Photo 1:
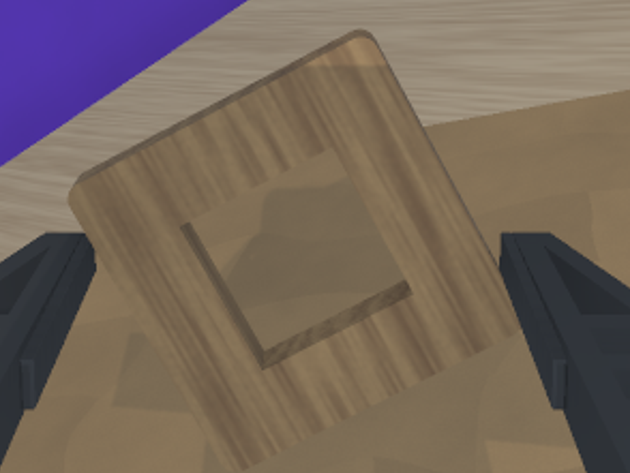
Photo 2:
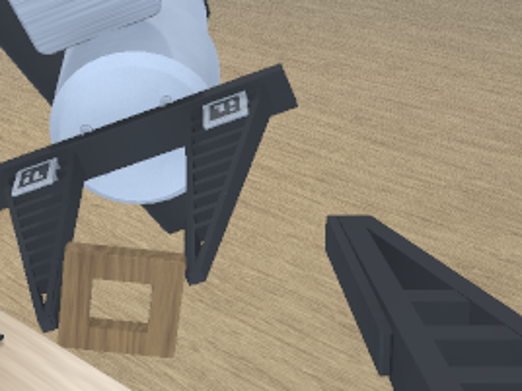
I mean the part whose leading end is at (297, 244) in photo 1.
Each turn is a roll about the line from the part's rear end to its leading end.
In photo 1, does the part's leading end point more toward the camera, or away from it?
away

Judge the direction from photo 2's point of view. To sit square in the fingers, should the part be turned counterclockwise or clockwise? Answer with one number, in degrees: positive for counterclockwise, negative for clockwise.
28

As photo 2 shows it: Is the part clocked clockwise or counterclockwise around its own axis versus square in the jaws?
clockwise

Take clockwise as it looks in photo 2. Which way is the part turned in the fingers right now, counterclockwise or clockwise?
clockwise
